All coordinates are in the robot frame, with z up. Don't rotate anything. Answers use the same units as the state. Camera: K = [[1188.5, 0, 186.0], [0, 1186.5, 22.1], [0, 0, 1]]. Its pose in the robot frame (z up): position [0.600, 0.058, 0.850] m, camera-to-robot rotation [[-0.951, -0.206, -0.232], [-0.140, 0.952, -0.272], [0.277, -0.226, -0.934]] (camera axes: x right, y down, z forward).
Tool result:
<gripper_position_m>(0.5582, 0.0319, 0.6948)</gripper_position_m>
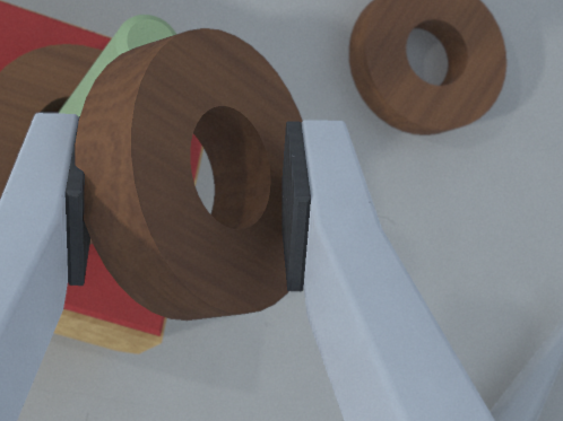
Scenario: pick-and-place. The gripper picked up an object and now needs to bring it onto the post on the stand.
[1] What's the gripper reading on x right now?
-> 0.5582 m
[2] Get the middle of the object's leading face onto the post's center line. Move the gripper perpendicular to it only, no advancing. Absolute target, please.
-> (0.5611, 0.0082, 0.6909)
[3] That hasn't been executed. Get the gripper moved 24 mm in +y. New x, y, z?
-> (0.5582, 0.0559, 0.6948)
